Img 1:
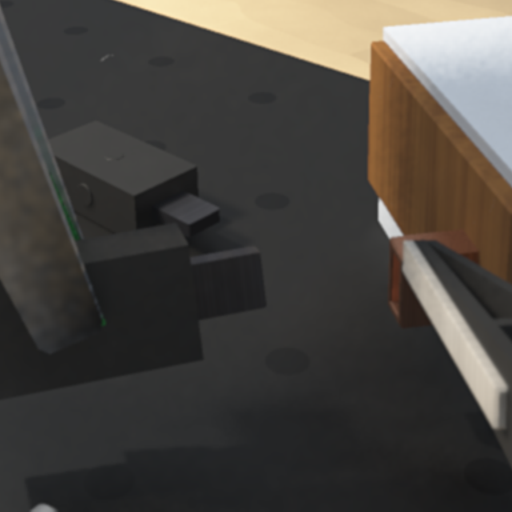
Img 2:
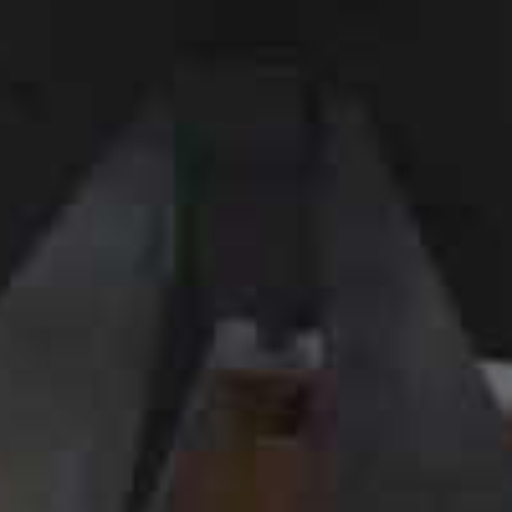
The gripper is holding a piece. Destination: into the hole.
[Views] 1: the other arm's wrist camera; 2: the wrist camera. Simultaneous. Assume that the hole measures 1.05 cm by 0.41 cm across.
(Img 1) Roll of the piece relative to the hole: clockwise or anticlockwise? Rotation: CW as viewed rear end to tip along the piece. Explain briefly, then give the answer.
Across its tip, its midline runs from [258, 250] to [264, 302]
Matched to the hole, that would run from [259, 252] to [262, 299]
So it's rolled about 13° anticlockwise
So: anticlockwise
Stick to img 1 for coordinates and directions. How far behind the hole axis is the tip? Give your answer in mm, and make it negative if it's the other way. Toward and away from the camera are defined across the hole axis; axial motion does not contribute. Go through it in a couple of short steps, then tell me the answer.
Img 1: tip at [261, 276], hole at [394, 282]
Img 2: tip at [276, 324], hole at [292, 402]
Let g be the gap along the axis, d the offset away from img 1's camera, and s the offset downward in img 1
s ≈ -3.6 mm
In img 1 it looks 22.3 mm out along the axis: 0.96 g + 0.27 d = 22.3
In img 2 it looks -1.5 mm across the axis (right is positive): 0.96 d - 0.29 s = -1.5
Solving: g = 24.0 mm, d = -2.7 mm
So: -2.7
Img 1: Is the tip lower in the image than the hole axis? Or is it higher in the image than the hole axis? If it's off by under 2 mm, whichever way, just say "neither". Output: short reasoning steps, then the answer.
Tip at [261, 276], hole at [394, 282]
Gap along the axis ≈ 23.9 mm
Pushed straight in, it lands at [395, 261]
Its miss has a component of 21.0 px toward the top of the picture
Scale that way ≈ 5.84 px/mm
Offset = 21.0 / 5.84 = 3.6 mm
So: higher
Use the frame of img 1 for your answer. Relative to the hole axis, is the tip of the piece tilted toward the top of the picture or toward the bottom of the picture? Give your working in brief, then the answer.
Tip at [261, 276]
30 mm back along its center line: [88, 308]
If it were straight, that would be at [86, 295]
The difference has a component of 13.1 px toward the bottom of the picture
At about 6.07 px/mm, that's 13.1 / 6.07 = 2.2 mm
Its rear end leans asin(2.2 / 30) = 4° that way, so its tip points toward the top of the picture
So: up
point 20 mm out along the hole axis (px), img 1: [283, 295]
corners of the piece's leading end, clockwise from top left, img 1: [255, 247], [260, 253], [266, 305], [262, 299]
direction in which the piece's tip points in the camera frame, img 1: [0.98, -0.15, 0.15]
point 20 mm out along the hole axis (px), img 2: [288, 317]
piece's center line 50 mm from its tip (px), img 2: [242, 18]
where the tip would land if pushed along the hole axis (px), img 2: [282, 426]
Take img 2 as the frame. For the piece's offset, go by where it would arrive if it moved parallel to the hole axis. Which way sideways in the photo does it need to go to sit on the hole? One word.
right
